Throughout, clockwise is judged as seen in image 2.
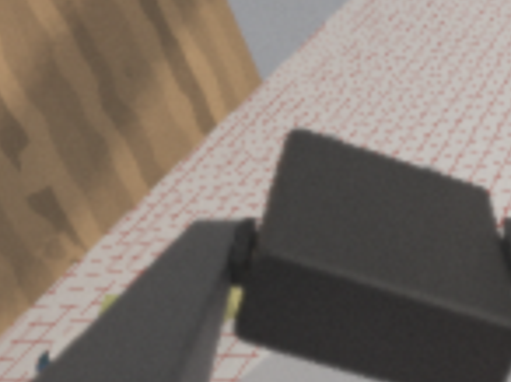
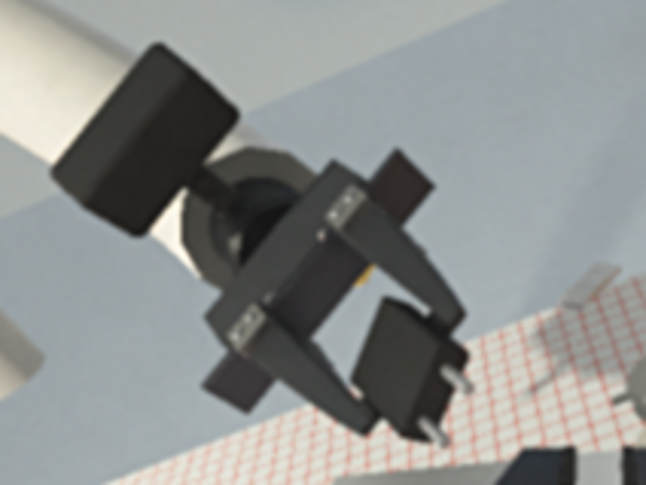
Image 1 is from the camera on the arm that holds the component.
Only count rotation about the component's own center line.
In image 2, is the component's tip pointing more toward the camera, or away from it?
toward
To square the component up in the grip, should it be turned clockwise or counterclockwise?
clockwise
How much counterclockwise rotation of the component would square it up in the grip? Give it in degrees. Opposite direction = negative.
-19
